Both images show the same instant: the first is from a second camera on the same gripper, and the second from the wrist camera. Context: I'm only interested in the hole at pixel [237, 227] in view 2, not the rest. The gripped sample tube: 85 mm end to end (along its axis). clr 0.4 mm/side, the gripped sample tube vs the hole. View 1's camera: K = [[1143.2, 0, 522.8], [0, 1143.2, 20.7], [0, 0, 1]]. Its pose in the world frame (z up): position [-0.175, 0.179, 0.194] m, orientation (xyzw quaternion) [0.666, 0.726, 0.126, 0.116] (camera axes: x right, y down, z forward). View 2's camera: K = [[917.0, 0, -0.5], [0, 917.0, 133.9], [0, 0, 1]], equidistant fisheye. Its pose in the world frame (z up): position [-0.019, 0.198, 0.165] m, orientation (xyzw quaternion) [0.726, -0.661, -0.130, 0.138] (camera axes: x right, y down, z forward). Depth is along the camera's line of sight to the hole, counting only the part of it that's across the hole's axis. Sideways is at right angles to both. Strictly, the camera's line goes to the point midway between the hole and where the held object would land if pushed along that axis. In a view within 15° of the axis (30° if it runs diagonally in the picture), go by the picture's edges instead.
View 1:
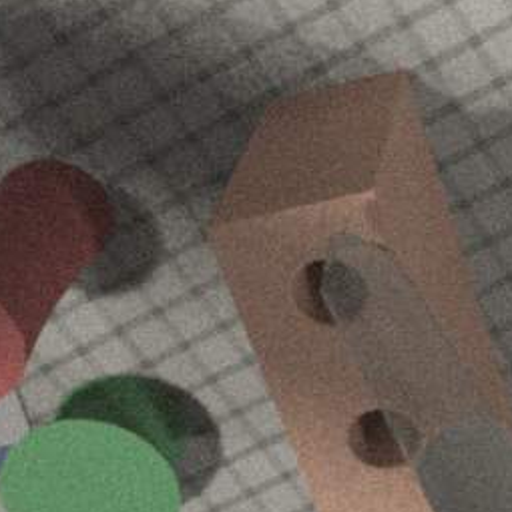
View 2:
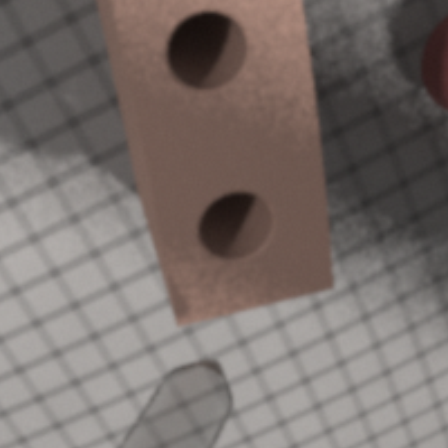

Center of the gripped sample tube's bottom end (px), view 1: (338, 238)
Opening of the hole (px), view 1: (328, 293)
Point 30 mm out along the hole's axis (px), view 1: (290, 428)
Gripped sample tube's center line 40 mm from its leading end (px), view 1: (456, 444)
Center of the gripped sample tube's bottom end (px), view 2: (213, 366)
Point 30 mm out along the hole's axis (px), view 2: (290, 342)
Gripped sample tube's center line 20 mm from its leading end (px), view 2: (172, 438)
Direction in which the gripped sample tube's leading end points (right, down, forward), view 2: [0.45, -0.24, 0.86]
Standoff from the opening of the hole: 12.1 mm
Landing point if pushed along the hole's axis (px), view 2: (198, 321)
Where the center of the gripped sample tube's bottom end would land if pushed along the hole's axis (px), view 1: (350, 195)

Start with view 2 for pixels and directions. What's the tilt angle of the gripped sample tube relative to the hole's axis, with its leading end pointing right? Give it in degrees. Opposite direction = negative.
21

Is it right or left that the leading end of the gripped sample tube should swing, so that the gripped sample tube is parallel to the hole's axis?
Left

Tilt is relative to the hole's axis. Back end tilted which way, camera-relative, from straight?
Toward the camera.

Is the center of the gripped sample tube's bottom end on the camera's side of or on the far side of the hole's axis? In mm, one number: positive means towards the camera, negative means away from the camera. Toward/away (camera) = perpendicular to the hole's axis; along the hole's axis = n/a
-13.2

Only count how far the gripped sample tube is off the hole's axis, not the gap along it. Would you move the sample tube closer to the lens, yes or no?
Yes

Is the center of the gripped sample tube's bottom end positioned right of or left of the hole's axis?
Left

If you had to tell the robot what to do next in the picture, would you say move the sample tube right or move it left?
I'd say move it right.
